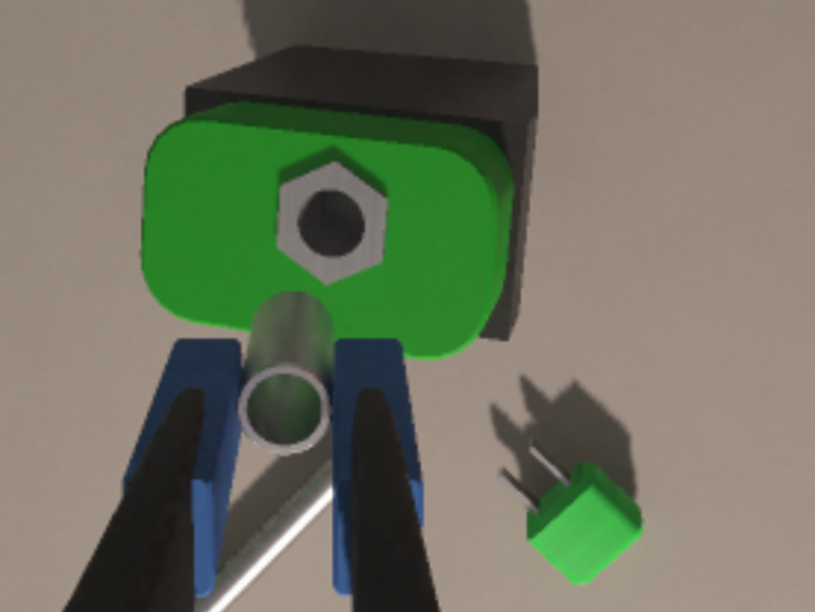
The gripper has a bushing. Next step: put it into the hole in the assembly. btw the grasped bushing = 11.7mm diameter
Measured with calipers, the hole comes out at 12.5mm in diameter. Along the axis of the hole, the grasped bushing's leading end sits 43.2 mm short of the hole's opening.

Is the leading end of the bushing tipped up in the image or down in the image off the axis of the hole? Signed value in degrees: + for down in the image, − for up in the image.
-2
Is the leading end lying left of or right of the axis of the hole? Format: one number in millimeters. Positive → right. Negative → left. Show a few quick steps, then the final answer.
Leading end at (292, 329), hole at (330, 223)
Gap along the axis ≈ 43.2 mm
Pushed straight in, it lands at (365, 256)
Its miss has a component of 35.2 px right
Scale that way ≈ 5.44 px/mm
Offset = 35.2 / 5.44 = 6.5 mm
Answer: 6.5
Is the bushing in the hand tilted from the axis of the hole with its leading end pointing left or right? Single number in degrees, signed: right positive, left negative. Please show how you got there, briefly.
Leading end at (292, 329)
20 mm back along its center line: (286, 386)
If it were straight, that would be at (244, 377)
The difference has a component of 40.2 px right
At about 7.59 px/mm, that's 40.2 / 7.59 = 5.3 mm
Its tail end leans asin(5.3 / 20) = 15° that way, so its leading end points left
Answer: -15
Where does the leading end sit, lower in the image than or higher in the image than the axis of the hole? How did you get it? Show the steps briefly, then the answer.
Leading end at (292, 329), hole at (330, 223)
Gap along the axis ≈ 43.2 mm
Pushed straight in, it lands at (365, 256)
Its miss has a component of 30.4 px down in the image
Scale that way ≈ 5.49 px/mm
Offset = 30.4 / 5.49 = 5.5 mm
Answer: lower
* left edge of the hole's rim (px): (297, 221)
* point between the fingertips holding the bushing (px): (288, 385)
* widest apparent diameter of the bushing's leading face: 82 px
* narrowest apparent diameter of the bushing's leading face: 78 px
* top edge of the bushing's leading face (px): (292, 290)
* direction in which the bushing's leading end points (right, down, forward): [0.00, -0.17, 0.99]
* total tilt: 16°
